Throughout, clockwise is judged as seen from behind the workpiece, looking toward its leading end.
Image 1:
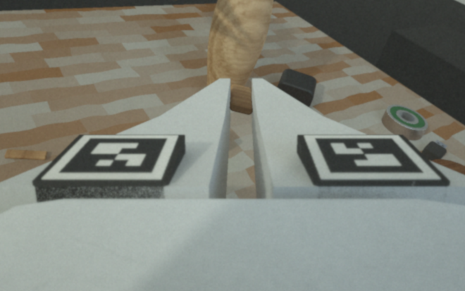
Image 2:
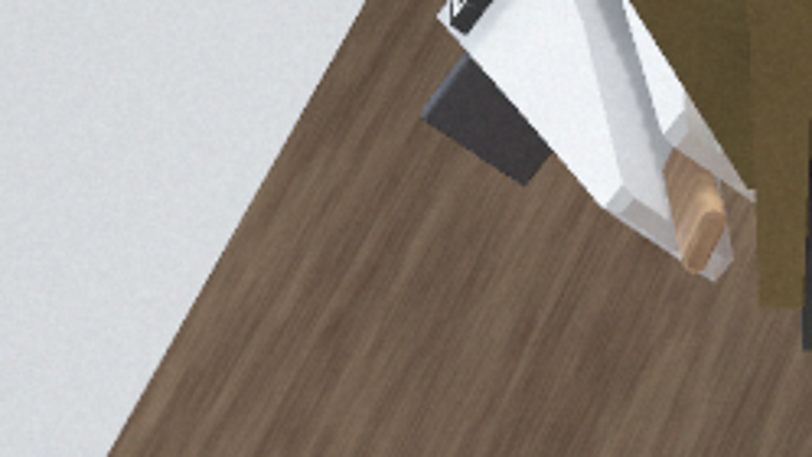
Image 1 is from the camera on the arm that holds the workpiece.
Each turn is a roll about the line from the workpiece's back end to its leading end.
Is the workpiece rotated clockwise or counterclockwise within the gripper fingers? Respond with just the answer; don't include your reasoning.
Clockwise

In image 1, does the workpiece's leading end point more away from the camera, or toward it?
Away
